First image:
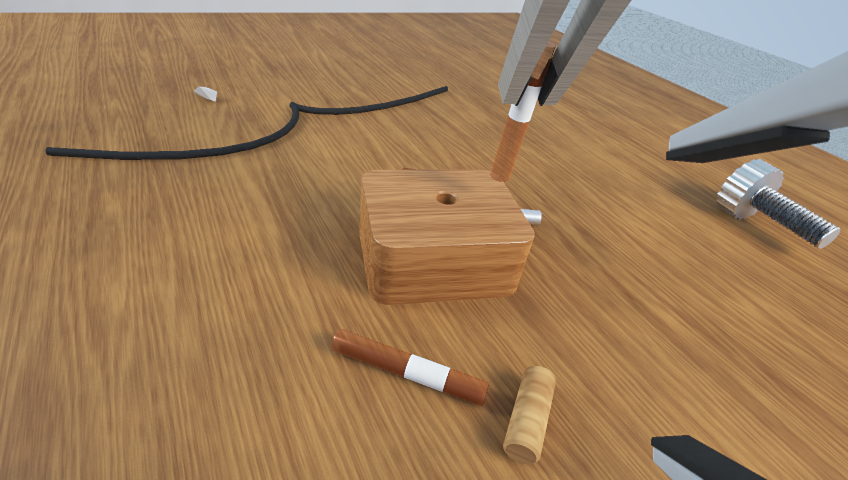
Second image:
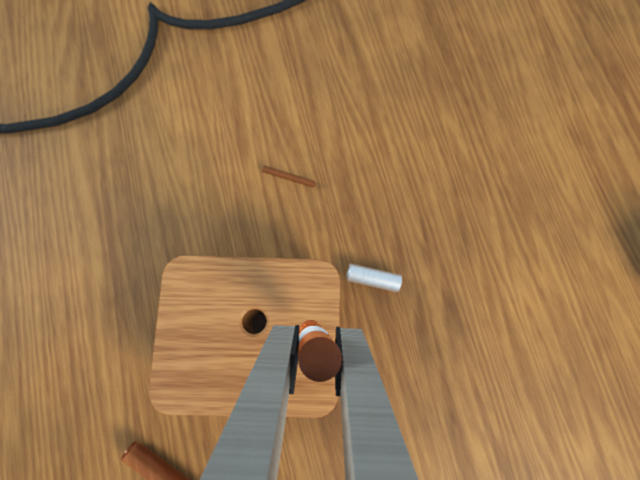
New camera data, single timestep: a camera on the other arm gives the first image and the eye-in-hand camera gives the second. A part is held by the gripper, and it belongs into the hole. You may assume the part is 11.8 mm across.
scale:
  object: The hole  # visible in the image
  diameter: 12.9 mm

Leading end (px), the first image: (499, 176)
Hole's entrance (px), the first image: (446, 197)
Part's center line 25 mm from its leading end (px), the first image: (511, 140)
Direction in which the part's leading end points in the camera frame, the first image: [-0.16, 0.73, 0.67]
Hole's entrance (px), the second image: (254, 321)
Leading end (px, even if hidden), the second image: (310, 332)
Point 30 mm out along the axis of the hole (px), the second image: (244, 320)
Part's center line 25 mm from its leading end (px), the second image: (312, 338)
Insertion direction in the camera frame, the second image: [-0.03, 0.22, 0.97]
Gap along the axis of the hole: 17.4 mm
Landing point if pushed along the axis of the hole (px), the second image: (310, 332)
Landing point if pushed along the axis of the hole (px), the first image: (493, 200)
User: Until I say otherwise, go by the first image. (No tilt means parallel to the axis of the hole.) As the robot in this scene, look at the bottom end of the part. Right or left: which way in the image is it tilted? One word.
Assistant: left
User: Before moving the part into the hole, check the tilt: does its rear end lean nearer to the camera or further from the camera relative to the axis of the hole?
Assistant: Nearer
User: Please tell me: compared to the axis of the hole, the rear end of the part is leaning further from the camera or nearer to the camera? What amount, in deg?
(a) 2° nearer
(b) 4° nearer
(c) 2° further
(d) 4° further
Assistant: b
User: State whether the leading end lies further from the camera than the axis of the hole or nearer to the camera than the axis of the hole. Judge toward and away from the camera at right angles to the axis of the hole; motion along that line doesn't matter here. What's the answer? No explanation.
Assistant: Further
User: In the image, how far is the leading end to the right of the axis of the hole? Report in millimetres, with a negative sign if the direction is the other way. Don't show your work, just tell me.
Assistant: 28.7
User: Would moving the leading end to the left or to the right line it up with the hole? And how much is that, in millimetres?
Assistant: 28.7 mm left
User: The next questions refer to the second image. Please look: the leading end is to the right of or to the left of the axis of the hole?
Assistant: Right
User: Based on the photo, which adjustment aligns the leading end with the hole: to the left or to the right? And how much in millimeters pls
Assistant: 29.1 mm left
